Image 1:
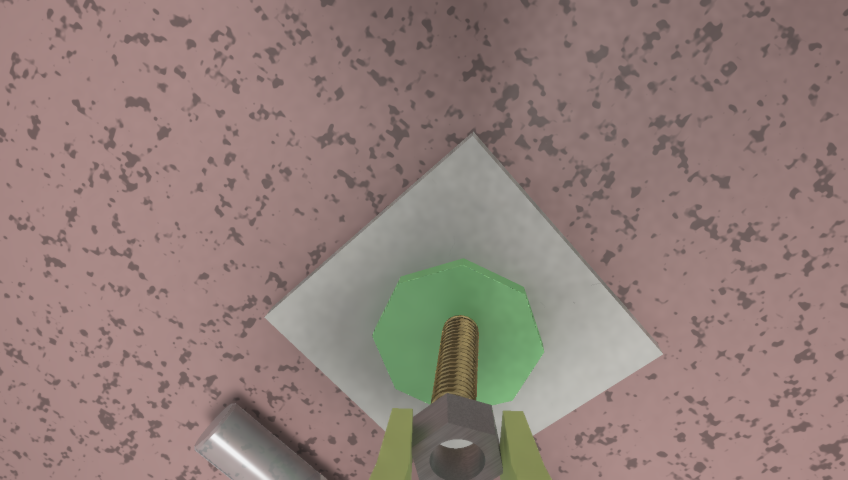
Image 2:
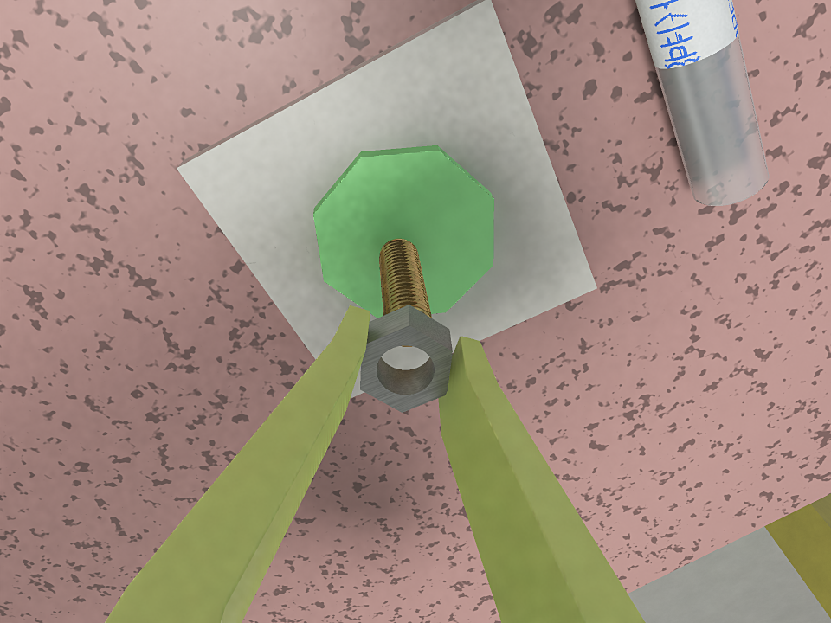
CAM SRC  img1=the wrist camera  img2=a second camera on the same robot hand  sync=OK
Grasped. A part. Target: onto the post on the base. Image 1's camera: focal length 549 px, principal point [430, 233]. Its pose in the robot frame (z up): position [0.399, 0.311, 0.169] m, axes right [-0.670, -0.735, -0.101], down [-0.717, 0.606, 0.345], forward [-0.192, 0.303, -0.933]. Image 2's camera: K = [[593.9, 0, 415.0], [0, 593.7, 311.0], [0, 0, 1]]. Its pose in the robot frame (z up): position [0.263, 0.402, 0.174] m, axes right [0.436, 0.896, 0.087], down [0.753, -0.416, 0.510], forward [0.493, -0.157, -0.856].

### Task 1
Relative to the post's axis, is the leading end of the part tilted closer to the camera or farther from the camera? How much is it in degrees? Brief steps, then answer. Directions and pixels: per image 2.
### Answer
If it were straight, the part would be seen about 34° from end-on
It's seen about 30° from end-on
Its back end leans 34 - 30 = 4° closer to the camera, so its leading end points farther from the camera
=> Farther, 4°
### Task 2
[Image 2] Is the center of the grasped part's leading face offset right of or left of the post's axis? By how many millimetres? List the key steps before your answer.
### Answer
Leading end at [405, 347], post at [409, 328]
Gap along the axis ≈ 7.2 mm
Pushed straight on, it lands at [403, 330]
Its miss has a component of 6.0 px left
Scale that way ≈ 4.15 px/mm
Offset = 6.0 / 4.15 = 1.4 mm
=> Left, 1.4 mm
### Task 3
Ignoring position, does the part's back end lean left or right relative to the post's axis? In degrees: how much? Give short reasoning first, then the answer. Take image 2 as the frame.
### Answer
Leading end at [405, 347]
10 mm back along its center line: [405, 370]
If it were straight, that would be at [409, 372]
The difference has a component of 3.1 px left
At about 4.63 px/mm, that's 3.1 / 4.63 = 0.7 mm
Its back end leans asin(0.7 / 10) = 4° that way, so its leading end points right
=> Left, 4°
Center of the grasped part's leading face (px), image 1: [455, 428]
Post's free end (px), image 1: [452, 411]
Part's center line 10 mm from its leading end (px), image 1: [457, 460]
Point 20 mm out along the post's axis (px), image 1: [447, 470]
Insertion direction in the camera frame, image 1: [0.10, -0.34, 0.93]
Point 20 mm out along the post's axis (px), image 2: [416, 378]
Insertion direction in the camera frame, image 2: [-0.09, -0.51, 0.86]
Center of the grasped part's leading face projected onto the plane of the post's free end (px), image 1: [457, 409]
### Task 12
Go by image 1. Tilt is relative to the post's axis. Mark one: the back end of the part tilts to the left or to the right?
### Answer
right
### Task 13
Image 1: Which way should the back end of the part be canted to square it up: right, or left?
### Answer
It should be canted left.
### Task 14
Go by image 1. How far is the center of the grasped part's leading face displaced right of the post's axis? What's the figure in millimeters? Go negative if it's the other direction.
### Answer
+1.1
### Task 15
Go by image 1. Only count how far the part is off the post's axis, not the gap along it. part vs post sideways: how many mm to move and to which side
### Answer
1.1 mm, left
